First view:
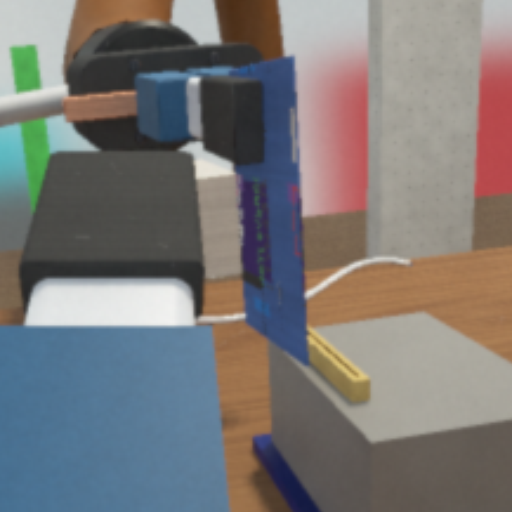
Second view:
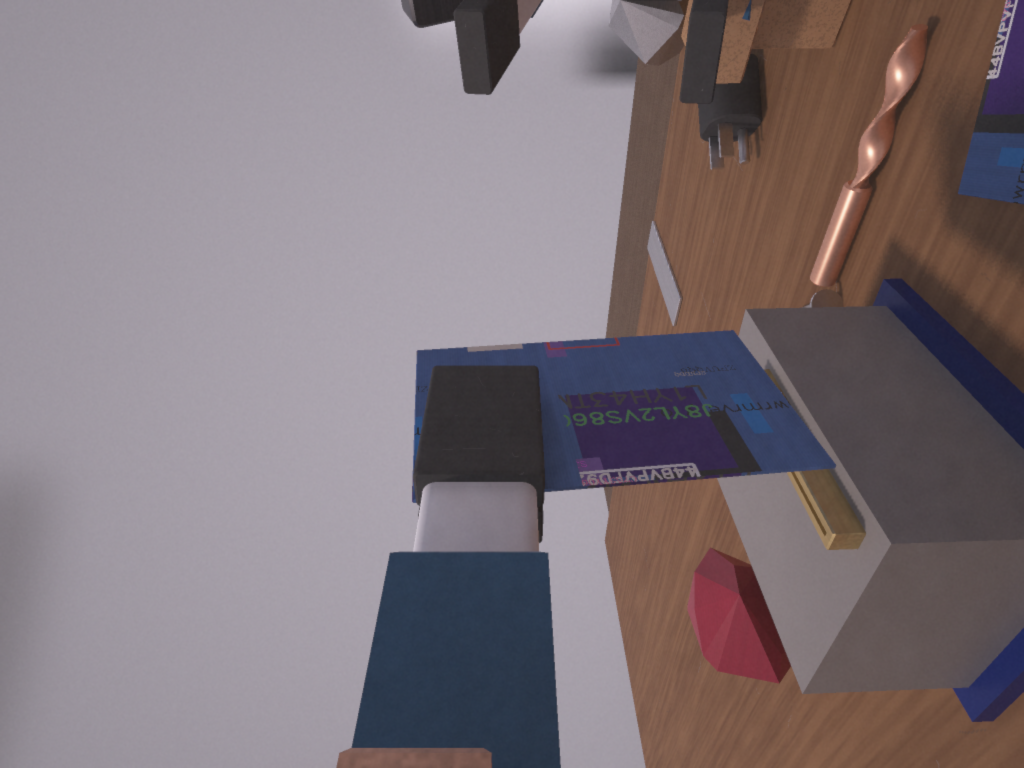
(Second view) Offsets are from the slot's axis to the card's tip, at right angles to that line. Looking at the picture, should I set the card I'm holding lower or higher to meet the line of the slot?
lower
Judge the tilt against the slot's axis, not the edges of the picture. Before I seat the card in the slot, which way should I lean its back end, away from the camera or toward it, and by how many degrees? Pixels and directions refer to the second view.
Away from the camera, by 3 degrees.
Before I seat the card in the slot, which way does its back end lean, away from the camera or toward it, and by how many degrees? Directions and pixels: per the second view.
Toward the camera, by 3 degrees.
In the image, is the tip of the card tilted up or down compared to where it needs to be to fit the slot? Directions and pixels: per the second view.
up
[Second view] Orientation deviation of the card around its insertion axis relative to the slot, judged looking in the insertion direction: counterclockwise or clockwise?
counterclockwise
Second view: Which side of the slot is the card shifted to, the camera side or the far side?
The camera side, 10.3 mm.
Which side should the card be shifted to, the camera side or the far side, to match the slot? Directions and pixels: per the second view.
The far side, 10.3 mm.
